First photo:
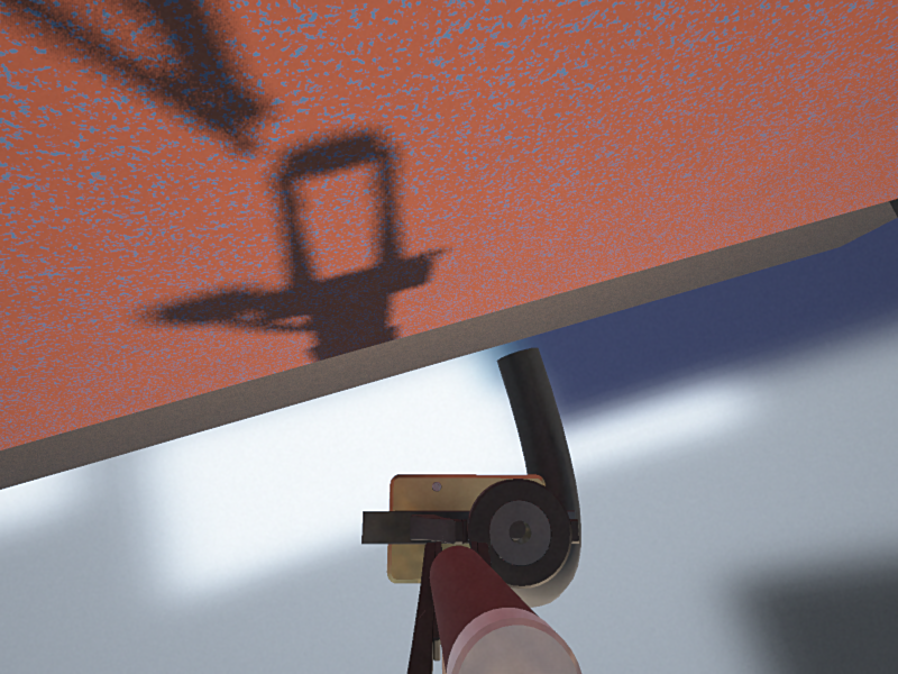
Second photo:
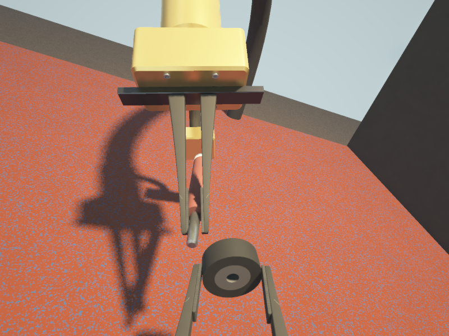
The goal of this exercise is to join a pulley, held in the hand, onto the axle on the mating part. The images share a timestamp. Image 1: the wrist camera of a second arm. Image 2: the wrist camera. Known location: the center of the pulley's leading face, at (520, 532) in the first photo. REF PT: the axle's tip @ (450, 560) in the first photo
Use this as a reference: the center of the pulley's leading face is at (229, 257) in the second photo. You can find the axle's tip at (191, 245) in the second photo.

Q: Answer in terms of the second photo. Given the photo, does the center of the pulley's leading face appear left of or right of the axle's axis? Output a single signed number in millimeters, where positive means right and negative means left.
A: 21.9

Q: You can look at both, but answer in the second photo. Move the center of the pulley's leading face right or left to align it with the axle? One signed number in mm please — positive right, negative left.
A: -21.9

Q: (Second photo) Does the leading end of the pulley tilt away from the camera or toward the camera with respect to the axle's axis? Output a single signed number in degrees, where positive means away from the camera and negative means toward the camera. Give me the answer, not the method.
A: 0

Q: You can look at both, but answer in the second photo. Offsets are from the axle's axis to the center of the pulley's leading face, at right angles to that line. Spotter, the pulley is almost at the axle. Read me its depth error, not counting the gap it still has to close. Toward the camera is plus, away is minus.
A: -6.8 mm
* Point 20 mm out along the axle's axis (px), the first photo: (446, 552)
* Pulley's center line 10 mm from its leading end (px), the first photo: (516, 529)
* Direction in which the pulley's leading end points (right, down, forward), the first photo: [-0.02, -0.26, -0.97]
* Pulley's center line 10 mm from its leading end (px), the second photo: (231, 271)
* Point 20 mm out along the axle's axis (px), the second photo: (188, 273)
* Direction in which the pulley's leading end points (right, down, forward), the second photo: [-0.10, -0.48, 0.87]
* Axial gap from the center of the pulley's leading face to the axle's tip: 2.5 mm
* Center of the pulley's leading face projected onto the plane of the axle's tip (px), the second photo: (229, 254)
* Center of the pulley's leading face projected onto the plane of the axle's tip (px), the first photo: (521, 533)
